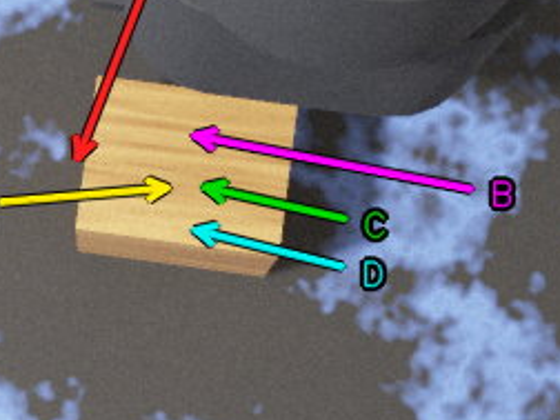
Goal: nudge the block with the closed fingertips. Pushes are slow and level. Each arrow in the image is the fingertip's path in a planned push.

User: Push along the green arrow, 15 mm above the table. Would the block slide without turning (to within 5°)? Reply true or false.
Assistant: true
